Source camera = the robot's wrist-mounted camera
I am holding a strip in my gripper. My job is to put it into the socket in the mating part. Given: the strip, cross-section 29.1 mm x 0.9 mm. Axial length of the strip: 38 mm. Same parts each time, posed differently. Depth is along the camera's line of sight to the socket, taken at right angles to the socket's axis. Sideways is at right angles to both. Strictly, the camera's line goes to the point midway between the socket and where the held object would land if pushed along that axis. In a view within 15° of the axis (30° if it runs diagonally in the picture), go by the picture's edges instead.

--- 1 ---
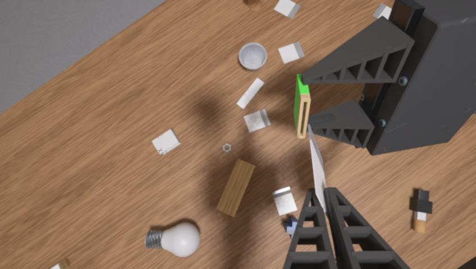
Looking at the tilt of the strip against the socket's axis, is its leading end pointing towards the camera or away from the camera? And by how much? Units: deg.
Away, 3 deg
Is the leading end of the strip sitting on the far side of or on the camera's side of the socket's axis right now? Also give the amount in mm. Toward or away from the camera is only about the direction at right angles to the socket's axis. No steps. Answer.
Camera's side, 4.8 mm
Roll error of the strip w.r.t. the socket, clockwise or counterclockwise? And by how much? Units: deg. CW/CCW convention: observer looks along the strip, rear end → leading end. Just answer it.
Counterclockwise, 20 deg
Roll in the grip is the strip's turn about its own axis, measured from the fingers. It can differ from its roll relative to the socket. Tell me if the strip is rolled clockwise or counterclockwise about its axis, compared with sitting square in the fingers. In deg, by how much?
Counterclockwise, 19 deg
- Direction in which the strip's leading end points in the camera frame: [0.11, -0.73, 0.67]
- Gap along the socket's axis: 21.7 mm

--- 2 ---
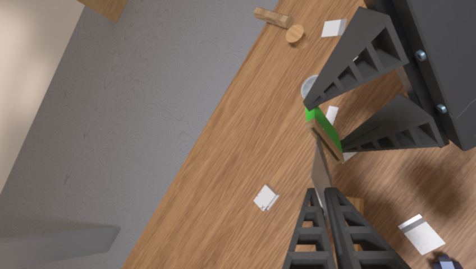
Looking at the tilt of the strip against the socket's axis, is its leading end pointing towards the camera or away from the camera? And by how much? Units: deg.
Away, 18 deg
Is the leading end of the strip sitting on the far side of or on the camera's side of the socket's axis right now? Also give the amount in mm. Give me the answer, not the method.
Far side, 4.8 mm
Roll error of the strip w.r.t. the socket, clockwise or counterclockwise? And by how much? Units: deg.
Clockwise, 13 deg
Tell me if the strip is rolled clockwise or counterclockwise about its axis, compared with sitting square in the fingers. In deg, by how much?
Counterclockwise, 18 deg
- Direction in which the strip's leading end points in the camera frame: [0.34, -0.42, 0.84]
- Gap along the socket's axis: 5.5 mm

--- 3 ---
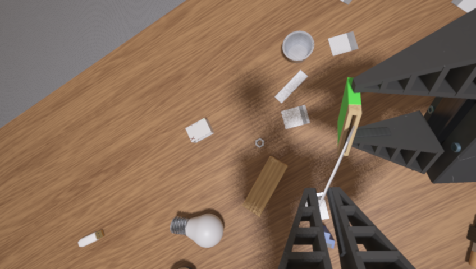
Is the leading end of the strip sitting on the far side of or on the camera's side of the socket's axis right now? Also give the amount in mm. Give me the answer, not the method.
Far side, 4.7 mm
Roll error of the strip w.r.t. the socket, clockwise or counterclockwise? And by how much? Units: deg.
Clockwise, 3 deg
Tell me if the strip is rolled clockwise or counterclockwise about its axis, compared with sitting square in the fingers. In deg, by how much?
Counterclockwise, 1 deg
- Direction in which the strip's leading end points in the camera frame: [0.53, -0.71, 0.46]
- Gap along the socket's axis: 1.2 mm

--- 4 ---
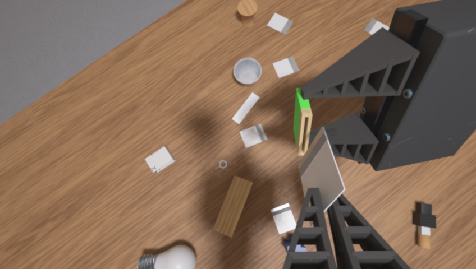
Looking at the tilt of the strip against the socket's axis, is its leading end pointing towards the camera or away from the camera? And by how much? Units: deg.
Away, 5 deg
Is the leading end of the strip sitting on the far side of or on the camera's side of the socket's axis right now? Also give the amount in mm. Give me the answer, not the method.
Camera's side, 1.8 mm
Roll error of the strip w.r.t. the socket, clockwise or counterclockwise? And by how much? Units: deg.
Clockwise, 21 deg
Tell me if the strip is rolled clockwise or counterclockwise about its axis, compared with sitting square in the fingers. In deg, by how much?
Clockwise, 21 deg
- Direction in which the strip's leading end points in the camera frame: [0.03, -0.66, 0.75]
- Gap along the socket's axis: 9.4 mm

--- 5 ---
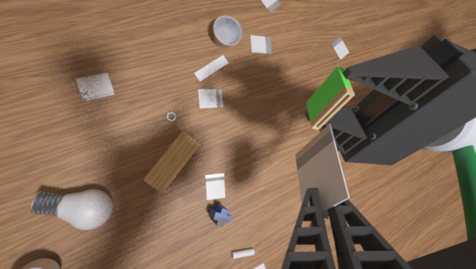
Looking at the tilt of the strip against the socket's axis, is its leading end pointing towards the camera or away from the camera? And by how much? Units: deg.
Away, 1 deg
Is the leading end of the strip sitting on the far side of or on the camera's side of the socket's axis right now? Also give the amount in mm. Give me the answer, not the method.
Camera's side, 11.0 mm
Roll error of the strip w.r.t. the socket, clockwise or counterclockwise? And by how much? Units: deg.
Clockwise, 1 deg
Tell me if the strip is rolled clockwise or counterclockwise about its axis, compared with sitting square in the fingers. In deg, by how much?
Clockwise, 29 deg
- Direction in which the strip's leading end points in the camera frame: [0.04, -0.78, 0.63]
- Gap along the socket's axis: 25.2 mm

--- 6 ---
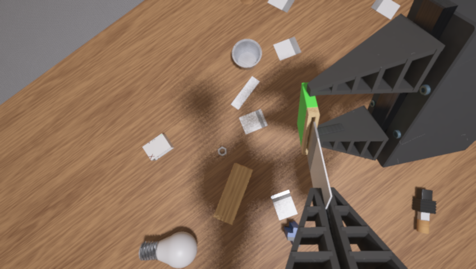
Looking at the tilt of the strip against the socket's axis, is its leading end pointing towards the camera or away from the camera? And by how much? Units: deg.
0 deg
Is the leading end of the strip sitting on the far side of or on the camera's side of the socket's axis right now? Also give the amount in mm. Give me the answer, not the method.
0.0 mm
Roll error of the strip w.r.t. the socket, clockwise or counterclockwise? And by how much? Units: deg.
0 deg
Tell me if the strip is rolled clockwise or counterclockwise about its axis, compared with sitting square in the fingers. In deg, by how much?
0 deg
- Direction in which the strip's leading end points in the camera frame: [0.02, -0.78, 0.62]
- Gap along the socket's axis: 2.4 mm

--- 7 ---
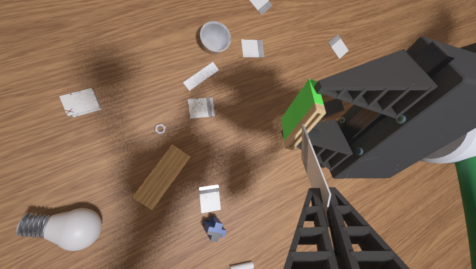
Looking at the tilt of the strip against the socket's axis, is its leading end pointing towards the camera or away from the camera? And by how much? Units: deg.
Away, 1 deg
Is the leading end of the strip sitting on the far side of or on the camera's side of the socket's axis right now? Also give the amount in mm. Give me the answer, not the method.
Far side, 2.2 mm
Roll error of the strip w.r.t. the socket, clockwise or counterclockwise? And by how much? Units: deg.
Counterclockwise, 29 deg
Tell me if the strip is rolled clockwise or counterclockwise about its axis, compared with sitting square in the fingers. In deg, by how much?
Counterclockwise, 4 deg
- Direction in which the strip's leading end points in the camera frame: [-0.11, -0.74, 0.67]
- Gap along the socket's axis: 5.1 mm

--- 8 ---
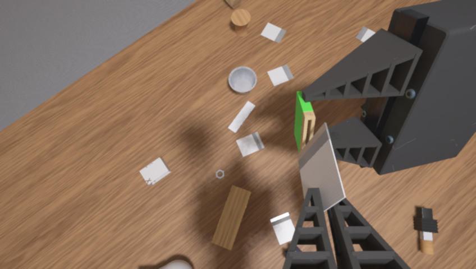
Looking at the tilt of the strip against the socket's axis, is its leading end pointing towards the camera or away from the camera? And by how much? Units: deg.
Towards, 6 deg
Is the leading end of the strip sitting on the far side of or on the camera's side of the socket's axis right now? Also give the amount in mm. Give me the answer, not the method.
Camera's side, 5.2 mm
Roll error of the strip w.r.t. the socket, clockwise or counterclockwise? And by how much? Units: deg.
Clockwise, 22 deg
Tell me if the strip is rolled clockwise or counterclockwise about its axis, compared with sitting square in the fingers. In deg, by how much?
Clockwise, 22 deg
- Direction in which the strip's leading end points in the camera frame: [0.02, -0.78, 0.62]
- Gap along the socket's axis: 5.0 mm
